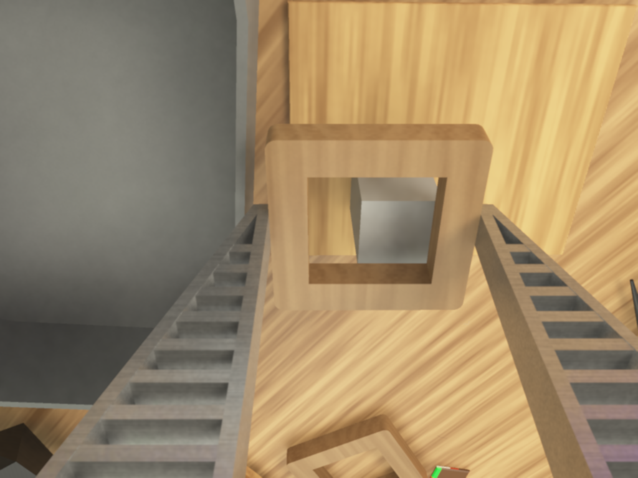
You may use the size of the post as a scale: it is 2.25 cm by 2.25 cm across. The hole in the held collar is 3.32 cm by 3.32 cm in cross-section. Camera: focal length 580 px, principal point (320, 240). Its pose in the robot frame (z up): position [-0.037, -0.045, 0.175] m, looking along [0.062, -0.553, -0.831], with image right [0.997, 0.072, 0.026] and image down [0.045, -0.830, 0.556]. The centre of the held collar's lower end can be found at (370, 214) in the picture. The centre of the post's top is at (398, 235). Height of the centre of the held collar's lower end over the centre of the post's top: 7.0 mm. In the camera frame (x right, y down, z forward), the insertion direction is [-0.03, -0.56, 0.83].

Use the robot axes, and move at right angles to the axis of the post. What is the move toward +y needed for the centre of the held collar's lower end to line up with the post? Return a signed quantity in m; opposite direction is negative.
-0.011
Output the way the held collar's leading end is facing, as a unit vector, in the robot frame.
[0.02, 0.05, -1.00]
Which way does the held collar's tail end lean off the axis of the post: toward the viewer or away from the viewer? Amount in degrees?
2° away
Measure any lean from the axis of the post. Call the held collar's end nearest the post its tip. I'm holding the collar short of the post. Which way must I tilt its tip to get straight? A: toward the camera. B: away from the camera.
B
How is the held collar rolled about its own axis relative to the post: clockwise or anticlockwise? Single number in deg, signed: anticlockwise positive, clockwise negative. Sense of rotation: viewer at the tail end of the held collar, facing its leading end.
1
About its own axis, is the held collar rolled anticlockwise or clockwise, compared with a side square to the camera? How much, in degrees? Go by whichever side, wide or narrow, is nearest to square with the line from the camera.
9° clockwise
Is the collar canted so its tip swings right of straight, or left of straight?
Right
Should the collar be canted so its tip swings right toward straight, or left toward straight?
Left
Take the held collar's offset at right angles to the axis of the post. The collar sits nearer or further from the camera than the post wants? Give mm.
Nearer, 13 mm.
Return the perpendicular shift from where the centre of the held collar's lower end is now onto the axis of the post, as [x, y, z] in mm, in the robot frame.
[10.0, -10.6, 0.0]
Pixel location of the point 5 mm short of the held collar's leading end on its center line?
(372, 225)
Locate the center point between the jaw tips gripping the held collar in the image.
(372, 219)
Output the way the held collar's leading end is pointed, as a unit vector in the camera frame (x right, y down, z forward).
[0.00, -0.59, 0.81]
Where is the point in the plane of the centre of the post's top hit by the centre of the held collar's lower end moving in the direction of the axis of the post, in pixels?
(368, 201)
